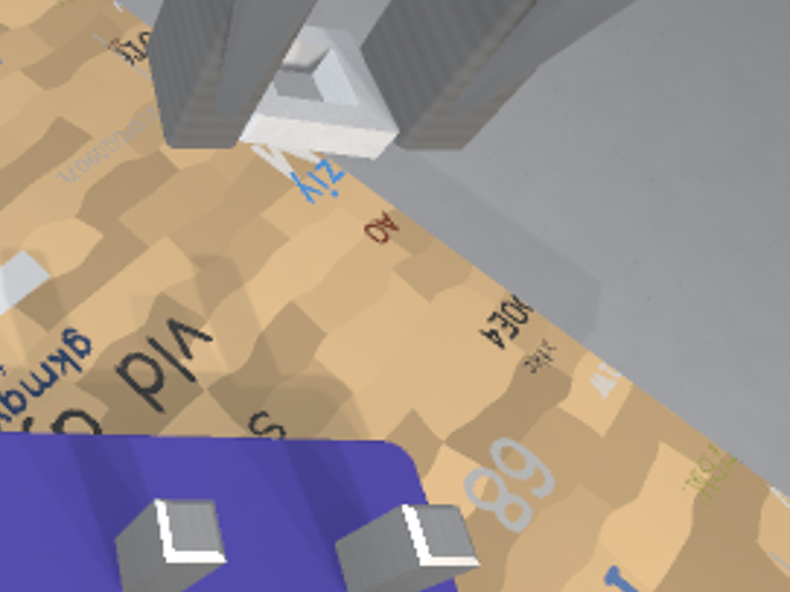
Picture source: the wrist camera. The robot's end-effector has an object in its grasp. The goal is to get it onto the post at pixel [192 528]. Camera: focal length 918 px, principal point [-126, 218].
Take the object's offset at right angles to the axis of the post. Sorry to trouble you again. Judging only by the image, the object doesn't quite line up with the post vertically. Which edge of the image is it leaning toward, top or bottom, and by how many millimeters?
Top, 43.1 mm
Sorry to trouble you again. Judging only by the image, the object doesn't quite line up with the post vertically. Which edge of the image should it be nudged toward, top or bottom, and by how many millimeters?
Bottom, 43.1 mm
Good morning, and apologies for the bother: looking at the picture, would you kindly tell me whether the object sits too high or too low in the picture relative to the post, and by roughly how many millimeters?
Too high, by 43.1 mm
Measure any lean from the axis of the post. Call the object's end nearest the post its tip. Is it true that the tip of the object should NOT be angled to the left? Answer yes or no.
yes
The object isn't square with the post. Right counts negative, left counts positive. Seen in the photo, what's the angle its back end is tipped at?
-7°
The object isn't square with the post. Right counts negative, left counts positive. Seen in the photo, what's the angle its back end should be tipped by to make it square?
7°
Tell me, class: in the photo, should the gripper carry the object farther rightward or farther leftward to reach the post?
It should carry it farther rightward.
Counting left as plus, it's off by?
4.7 mm
